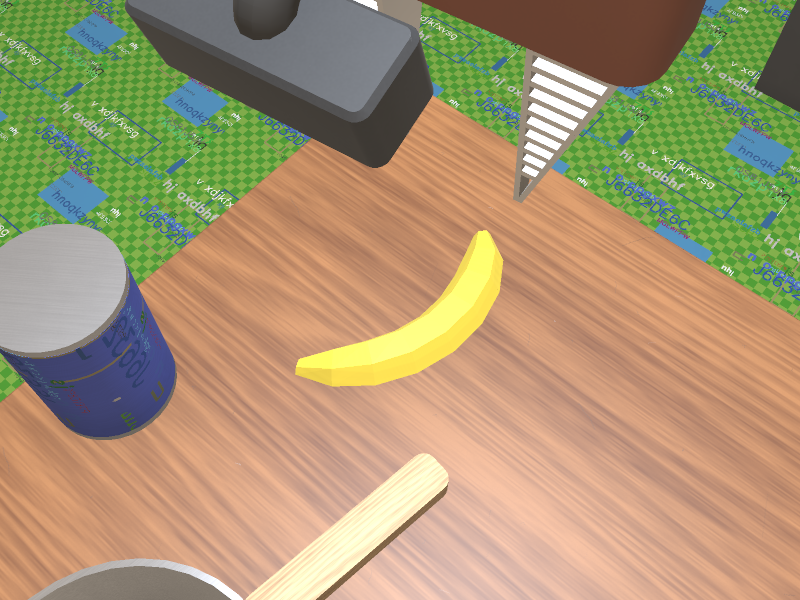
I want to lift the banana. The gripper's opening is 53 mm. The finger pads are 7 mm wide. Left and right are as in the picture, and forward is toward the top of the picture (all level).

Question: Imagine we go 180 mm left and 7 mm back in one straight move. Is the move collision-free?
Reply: Yes
